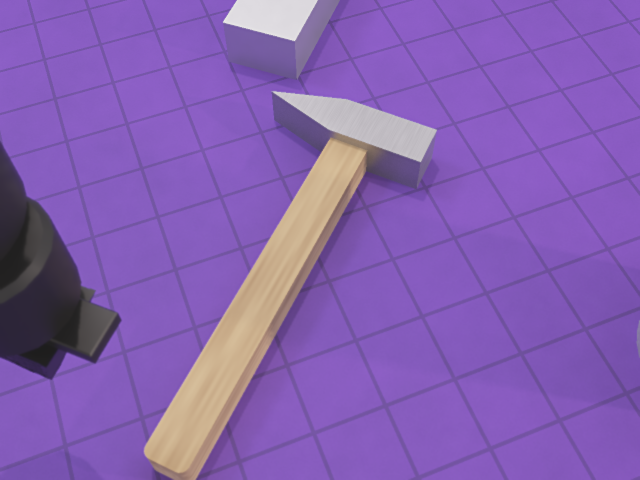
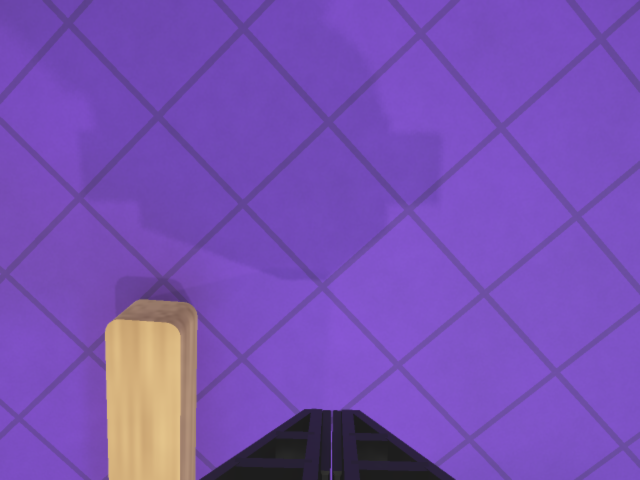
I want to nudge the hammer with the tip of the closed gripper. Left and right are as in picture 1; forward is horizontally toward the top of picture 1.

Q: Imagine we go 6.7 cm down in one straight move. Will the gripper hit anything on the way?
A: Yes.
